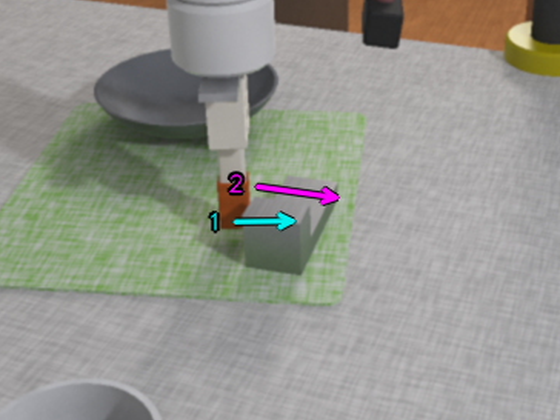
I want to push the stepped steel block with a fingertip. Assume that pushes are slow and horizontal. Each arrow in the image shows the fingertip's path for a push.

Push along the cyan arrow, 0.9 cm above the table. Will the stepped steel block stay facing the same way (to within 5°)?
No
